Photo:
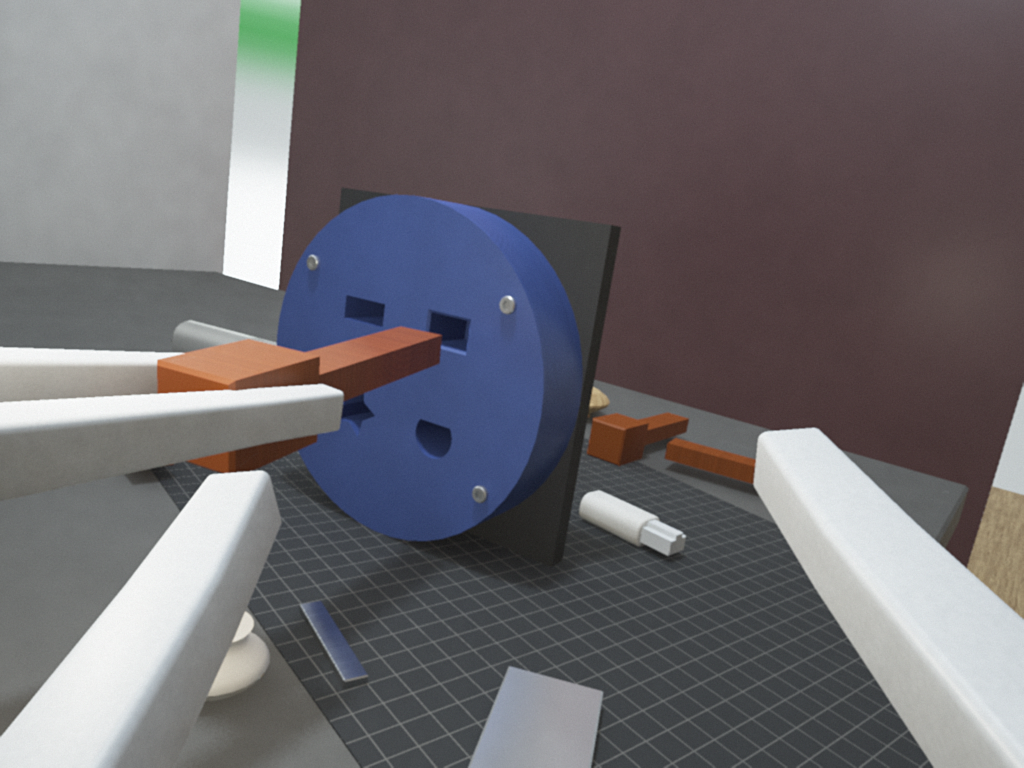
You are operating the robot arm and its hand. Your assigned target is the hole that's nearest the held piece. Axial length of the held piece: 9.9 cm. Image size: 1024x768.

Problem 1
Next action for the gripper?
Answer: Swing the held piece's tail end 7° up in the image and 7° farther from the camera, pivoting on its tip. Move the held piece 4 mm up in the image and 1 mm closer to the camera. Then guide it straight in.
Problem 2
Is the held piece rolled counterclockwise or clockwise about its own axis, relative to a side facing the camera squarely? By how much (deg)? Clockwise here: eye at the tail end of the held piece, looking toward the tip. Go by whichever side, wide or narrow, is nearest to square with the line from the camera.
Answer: clockwise, 27°
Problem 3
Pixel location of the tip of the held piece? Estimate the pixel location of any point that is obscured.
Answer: (420, 344)
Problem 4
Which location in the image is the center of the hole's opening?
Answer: (446, 332)
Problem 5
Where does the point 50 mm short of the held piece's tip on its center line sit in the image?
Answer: (329, 374)
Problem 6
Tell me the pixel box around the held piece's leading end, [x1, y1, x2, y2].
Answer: [400, 327, 441, 362]
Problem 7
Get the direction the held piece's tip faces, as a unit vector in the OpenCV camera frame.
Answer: [0.40, -0.22, 0.89]
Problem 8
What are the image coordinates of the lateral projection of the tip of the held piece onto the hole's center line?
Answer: (421, 333)
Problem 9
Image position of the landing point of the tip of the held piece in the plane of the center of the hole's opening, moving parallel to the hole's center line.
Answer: (446, 342)
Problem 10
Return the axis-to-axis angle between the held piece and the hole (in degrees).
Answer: 10°
